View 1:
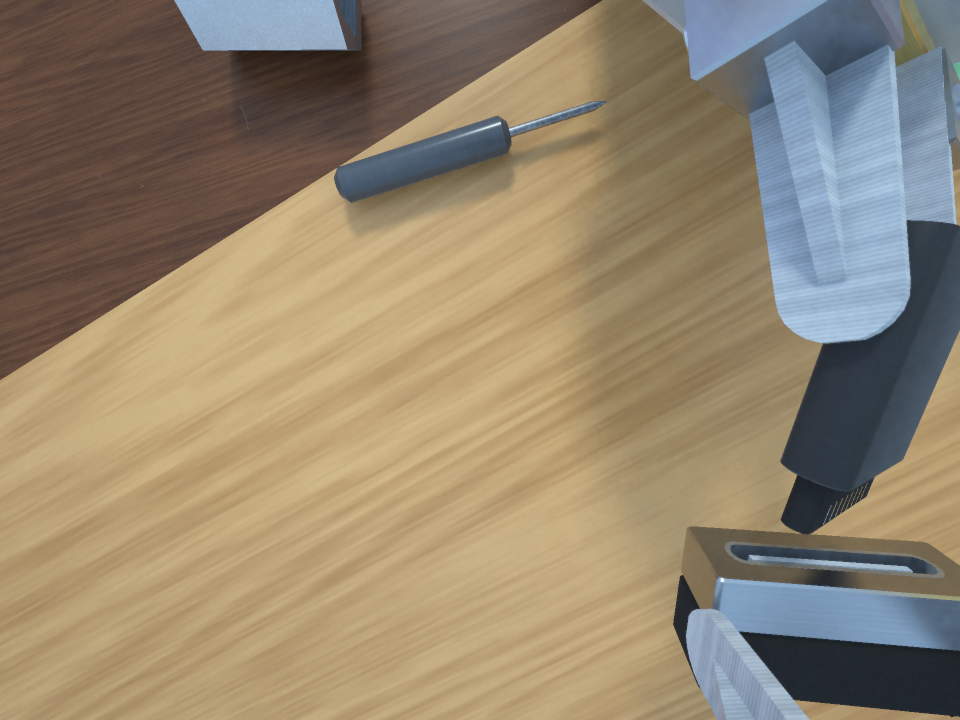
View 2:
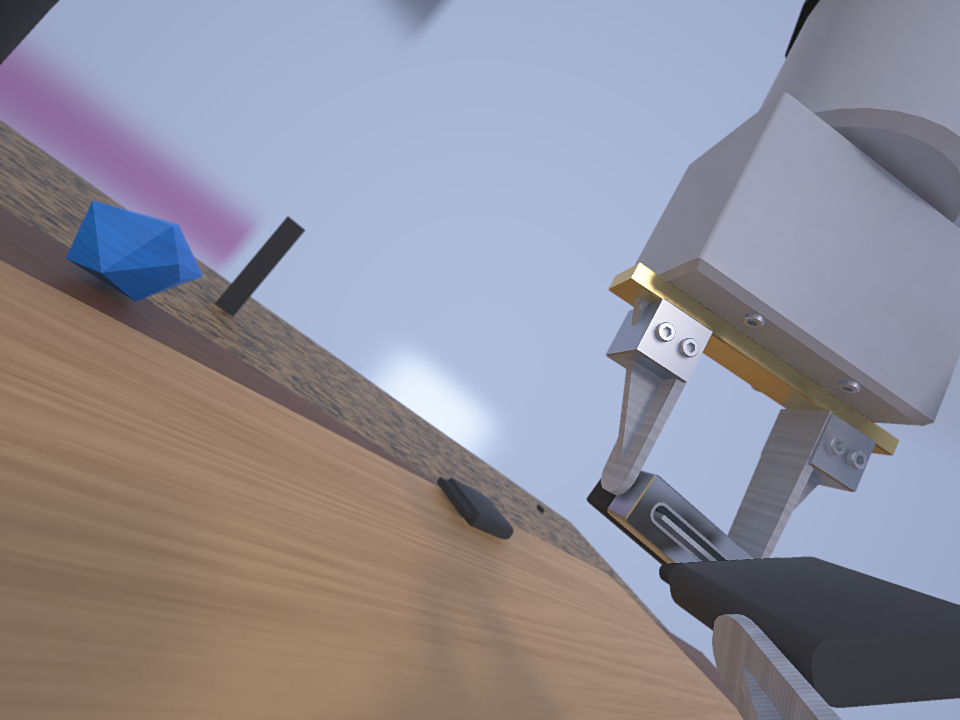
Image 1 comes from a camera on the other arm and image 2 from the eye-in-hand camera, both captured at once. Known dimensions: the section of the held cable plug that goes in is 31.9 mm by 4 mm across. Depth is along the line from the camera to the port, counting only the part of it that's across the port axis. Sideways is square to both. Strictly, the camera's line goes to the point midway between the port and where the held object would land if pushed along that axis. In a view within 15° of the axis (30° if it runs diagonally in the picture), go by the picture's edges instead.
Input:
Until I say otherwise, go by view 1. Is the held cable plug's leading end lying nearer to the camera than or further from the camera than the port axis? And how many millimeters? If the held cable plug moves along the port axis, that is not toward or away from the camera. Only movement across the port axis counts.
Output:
further, 1.0 mm
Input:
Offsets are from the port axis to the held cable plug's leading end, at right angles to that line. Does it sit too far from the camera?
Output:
Yes.
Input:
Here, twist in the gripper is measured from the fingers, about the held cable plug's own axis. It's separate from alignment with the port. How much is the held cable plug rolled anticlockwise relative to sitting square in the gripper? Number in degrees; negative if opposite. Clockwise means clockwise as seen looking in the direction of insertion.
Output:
1
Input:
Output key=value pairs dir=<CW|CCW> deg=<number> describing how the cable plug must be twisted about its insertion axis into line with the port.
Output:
dir=CW deg=41
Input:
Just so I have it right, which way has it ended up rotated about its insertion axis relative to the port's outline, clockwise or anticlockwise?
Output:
Anticlockwise
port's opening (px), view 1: [829, 558]
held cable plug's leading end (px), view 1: [827, 507]
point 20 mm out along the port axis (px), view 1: [855, 451]
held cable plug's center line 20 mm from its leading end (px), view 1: [871, 397]
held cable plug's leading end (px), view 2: [723, 569]
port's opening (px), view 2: [699, 548]
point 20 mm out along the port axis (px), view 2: [765, 580]
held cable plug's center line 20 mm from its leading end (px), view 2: [788, 600]
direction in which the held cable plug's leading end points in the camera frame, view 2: [-0.07, 0.17, 0.98]
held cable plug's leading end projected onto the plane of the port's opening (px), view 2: [698, 556]
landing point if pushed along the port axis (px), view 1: [817, 551]
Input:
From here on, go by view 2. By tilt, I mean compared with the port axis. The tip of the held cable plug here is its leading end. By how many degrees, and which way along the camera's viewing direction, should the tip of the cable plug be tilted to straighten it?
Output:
9° toward the camera
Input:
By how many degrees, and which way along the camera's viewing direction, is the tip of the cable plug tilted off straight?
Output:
9° away from the camera
